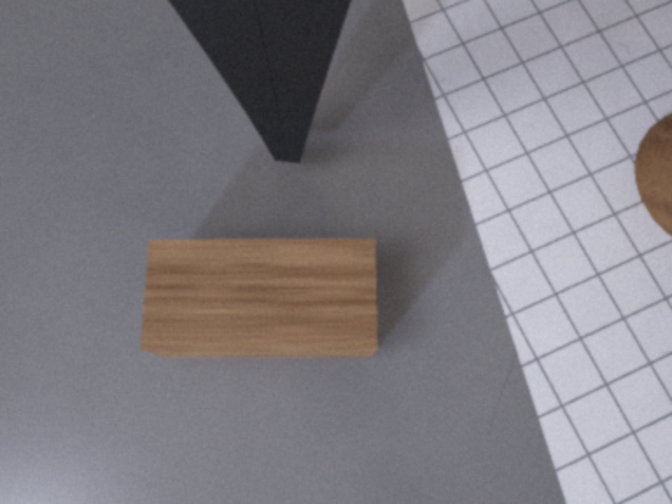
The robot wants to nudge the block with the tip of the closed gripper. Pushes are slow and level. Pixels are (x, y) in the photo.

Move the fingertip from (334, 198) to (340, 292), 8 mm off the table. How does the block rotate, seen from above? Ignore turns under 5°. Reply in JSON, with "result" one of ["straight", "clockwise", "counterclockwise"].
{"result": "clockwise"}

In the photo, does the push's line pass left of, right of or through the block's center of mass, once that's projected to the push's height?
Right of it

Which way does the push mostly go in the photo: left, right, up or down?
down
